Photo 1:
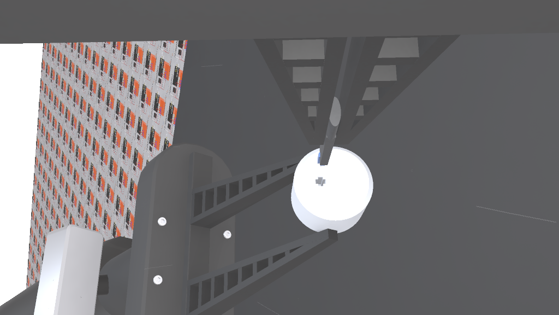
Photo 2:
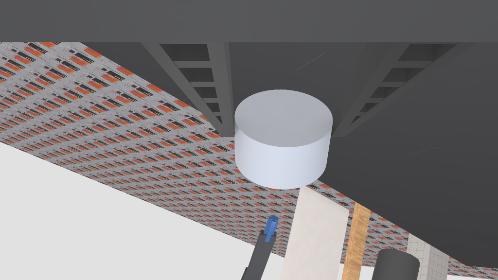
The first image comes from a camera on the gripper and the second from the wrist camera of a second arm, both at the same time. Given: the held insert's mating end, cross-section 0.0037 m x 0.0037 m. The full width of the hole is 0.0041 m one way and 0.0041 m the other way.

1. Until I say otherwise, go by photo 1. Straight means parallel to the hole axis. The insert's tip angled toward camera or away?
away
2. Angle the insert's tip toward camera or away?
toward
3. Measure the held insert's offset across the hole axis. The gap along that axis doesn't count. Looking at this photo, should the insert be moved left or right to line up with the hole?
It should be moved right.
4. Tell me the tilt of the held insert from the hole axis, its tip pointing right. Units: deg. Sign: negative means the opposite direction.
0
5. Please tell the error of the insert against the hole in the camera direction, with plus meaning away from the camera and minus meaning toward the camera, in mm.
-2 mm
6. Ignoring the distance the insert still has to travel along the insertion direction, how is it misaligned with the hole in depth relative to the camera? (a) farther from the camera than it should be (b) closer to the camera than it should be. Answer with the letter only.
b
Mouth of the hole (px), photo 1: [320, 181]
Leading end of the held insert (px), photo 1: [322, 161]
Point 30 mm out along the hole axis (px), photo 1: [329, 149]
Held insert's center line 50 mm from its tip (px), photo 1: [331, 123]
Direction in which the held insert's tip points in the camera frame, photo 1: [0.02, 0.22, 0.98]
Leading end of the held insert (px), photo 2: [273, 218]
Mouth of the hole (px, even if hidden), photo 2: [279, 171]
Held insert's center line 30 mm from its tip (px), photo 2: [255, 269]
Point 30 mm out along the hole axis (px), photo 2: [275, 228]
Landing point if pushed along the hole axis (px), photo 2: [276, 175]
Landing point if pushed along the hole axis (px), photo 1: [316, 184]
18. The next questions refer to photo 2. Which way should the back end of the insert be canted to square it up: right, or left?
It should be canted right.
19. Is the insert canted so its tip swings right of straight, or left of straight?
Right
